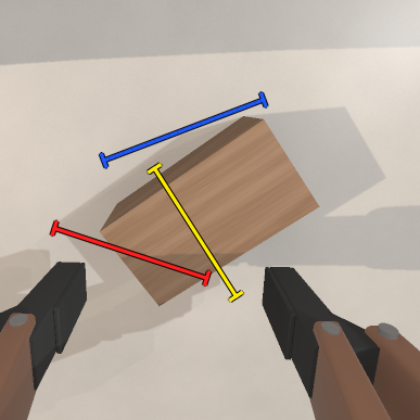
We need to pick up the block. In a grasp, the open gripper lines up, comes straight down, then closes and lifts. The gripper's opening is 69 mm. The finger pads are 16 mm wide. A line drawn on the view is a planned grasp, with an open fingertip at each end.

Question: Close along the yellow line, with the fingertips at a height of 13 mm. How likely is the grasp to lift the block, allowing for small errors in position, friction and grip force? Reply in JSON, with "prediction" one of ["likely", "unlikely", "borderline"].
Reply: {"prediction": "likely"}
